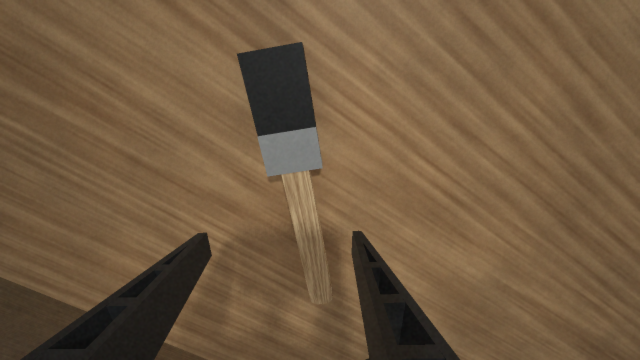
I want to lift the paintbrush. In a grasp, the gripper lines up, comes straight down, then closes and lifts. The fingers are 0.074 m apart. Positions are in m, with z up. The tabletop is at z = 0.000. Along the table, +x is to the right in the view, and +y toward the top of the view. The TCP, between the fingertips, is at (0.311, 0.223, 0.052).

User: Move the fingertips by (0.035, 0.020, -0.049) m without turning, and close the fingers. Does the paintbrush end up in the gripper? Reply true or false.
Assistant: false
